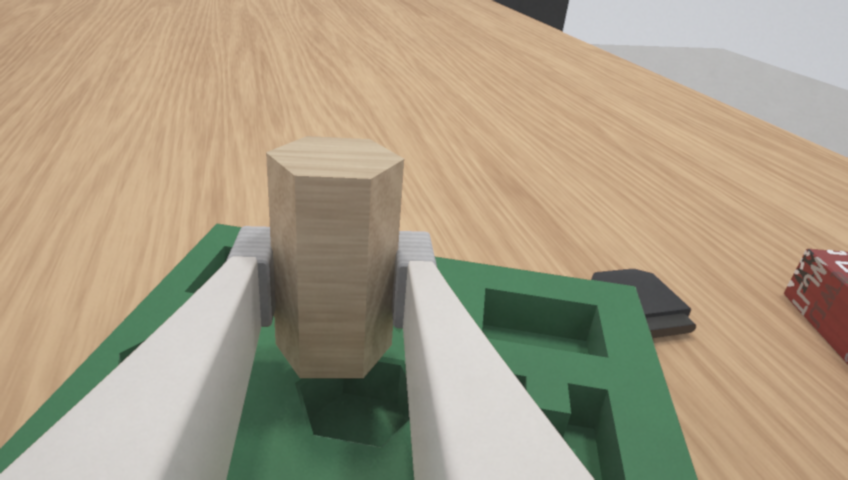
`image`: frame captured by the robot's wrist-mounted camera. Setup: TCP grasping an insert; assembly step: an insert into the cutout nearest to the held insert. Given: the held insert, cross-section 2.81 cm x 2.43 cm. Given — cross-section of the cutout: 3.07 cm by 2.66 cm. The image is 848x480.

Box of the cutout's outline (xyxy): [301, 353, 420, 442]

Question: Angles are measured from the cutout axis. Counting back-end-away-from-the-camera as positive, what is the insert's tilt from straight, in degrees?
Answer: 3 degrees

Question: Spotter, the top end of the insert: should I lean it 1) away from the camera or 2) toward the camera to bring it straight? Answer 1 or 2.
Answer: 2
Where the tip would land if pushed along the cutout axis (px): [334, 372]
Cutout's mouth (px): [360, 394]

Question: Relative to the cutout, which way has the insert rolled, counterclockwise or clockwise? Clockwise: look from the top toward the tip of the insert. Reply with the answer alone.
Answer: Counterclockwise

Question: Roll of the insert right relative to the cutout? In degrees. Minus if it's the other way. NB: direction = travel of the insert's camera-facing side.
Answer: 13

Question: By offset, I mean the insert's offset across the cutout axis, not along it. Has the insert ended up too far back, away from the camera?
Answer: Yes

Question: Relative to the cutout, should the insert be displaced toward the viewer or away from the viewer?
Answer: Toward the viewer
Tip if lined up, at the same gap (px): [362, 365]
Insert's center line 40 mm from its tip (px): [335, 193]
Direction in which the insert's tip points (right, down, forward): [-0.08, 0.89, 0.46]
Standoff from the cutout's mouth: 9 mm

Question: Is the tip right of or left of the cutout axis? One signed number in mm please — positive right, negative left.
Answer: -7
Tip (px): [334, 344]
